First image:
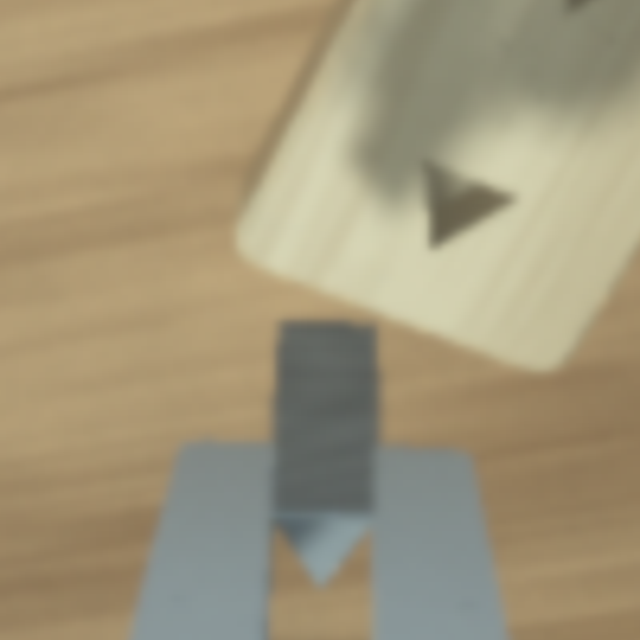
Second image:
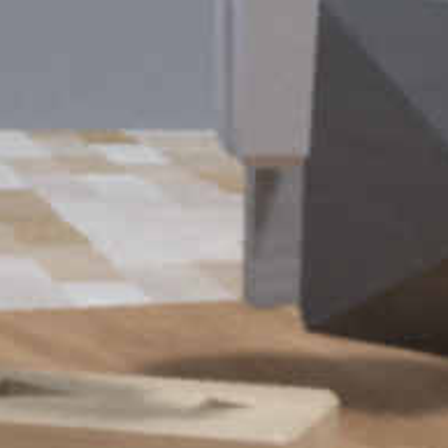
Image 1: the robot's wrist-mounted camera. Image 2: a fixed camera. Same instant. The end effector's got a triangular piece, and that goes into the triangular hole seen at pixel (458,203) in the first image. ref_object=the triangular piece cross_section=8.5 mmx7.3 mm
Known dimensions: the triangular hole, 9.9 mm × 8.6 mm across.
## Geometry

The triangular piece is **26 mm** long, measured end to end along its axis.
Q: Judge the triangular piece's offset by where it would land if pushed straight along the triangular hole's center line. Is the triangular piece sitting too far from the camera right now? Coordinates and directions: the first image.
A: Yes
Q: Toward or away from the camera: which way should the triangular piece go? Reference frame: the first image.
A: Toward the camera
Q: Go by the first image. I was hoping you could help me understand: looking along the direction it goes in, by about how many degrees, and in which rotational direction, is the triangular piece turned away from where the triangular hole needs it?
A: 23.4° counterclockwise
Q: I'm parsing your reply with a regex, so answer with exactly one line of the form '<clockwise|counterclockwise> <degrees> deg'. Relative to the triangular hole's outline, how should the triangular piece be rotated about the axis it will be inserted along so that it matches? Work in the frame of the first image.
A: clockwise 23.4 deg
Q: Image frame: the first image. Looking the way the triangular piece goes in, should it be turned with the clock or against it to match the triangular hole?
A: With it
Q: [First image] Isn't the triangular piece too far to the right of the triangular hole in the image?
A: No
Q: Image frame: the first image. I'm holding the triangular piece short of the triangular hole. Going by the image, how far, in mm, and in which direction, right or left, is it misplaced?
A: 12.2 mm, left
